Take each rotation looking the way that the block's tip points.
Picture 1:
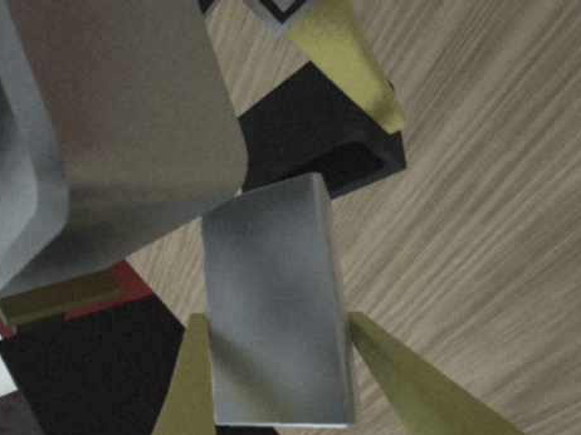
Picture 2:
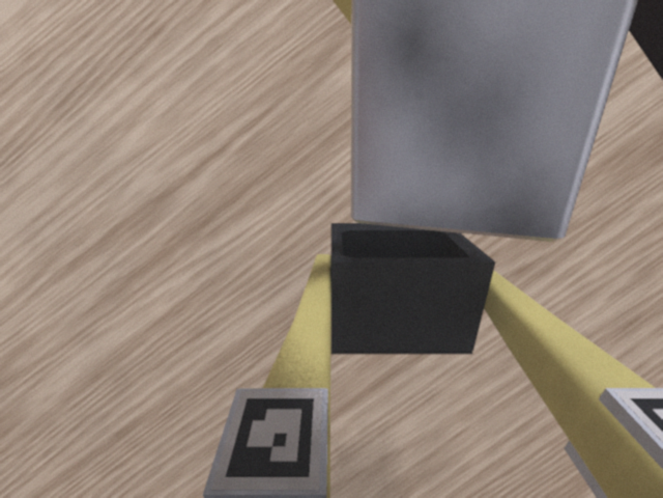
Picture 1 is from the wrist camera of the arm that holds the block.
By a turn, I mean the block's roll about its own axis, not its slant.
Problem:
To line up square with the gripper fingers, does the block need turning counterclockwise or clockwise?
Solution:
clockwise

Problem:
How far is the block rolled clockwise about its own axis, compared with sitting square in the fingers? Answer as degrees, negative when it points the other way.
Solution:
-28
